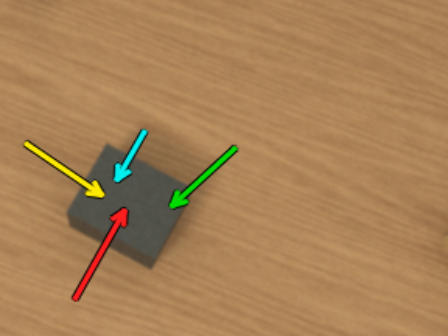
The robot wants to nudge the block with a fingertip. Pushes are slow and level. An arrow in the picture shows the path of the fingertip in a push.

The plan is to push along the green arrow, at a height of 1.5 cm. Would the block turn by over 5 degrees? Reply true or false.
true
